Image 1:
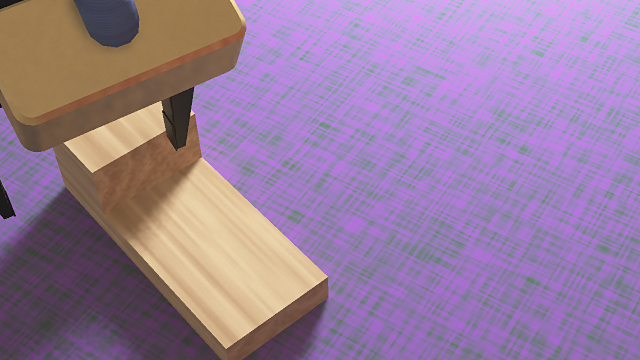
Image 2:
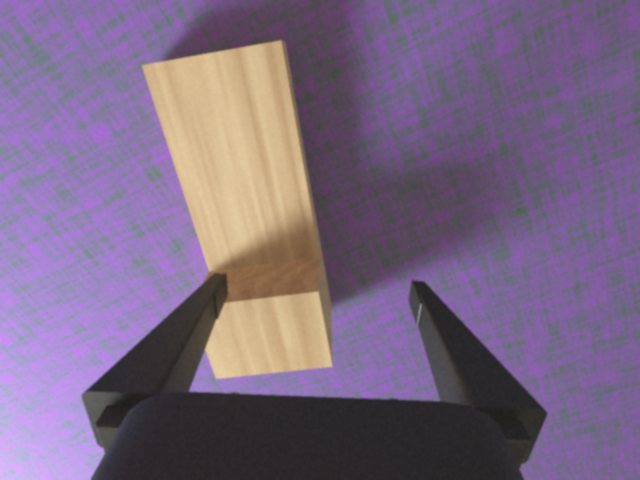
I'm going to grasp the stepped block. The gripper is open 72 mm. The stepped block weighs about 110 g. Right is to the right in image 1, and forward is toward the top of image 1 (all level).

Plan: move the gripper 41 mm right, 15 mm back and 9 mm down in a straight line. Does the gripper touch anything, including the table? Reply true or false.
false
